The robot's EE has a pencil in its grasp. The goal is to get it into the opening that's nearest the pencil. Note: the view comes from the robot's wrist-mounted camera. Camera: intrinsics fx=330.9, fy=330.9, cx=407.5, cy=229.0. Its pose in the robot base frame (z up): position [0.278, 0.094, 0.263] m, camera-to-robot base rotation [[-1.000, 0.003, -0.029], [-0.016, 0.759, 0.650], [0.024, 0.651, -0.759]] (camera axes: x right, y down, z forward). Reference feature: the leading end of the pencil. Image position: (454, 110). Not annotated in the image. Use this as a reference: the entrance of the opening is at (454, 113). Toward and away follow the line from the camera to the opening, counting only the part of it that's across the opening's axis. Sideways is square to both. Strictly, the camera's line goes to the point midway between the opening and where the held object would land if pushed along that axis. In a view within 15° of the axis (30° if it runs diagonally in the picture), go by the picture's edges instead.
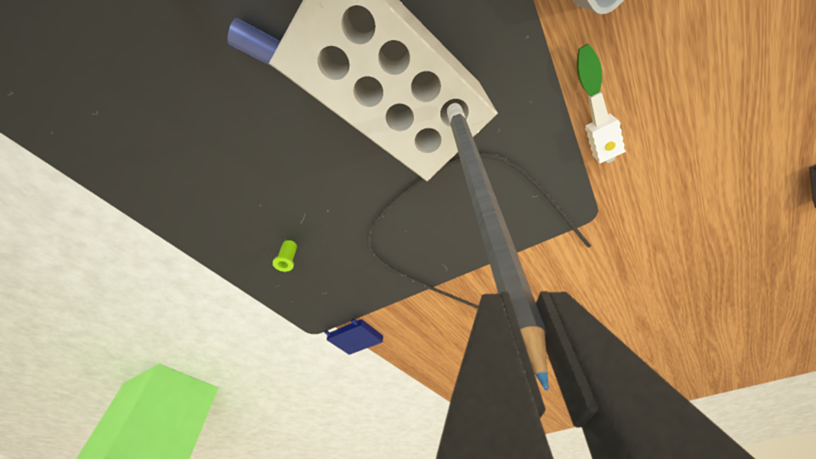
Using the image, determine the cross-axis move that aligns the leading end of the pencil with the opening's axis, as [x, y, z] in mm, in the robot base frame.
[-1.1, 3.3, 0.0]
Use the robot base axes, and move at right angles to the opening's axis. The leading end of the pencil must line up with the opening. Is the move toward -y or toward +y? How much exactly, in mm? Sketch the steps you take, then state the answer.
Move to the right ≈ -0.4 mm, along [-0.91, -0.41, 0.00]
Move away from the viewer ≈ 3.4 mm, along [-0.41, 0.91, 0.00]
y: -0.4 × -0.41 + 3.4 × 0.91 = 3.3 mm
So: +y, 3.3 mm
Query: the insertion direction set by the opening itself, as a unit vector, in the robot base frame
[0.00, 0.00, -1.00]
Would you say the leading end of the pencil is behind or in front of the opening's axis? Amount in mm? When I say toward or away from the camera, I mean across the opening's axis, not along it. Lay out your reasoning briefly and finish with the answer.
Leading end at (454, 110), opening at (454, 113)
Gap along the axis ≈ 4.6 mm
Pushed straight in, it lands at (453, 106)
Its miss has a component of 6.5 px toward the viewer
Scale that way ≈ 1.89 px/mm
Offset = 6.5 / 1.89 = 3.4 mm
So: In front, 3.4 mm
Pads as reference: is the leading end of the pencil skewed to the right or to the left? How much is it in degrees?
0°
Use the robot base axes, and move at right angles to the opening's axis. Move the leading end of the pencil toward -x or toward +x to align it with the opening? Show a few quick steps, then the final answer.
Move to the right ≈ -0.4 mm, along [-0.91, -0.41, 0.00]
Move away from the viewer ≈ 3.4 mm, along [-0.41, 0.91, 0.00]
x: -0.4 × -0.91 + 3.4 × -0.41 = -1.0 mm
So: -x
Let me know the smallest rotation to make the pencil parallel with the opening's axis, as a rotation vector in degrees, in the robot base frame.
[0, 0, 0]
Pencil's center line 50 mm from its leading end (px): (470, 159)
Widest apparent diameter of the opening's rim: 30 px
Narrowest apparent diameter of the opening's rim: 27 px
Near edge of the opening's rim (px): (449, 99)
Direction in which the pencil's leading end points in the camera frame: [-0.02, -0.65, 0.76]
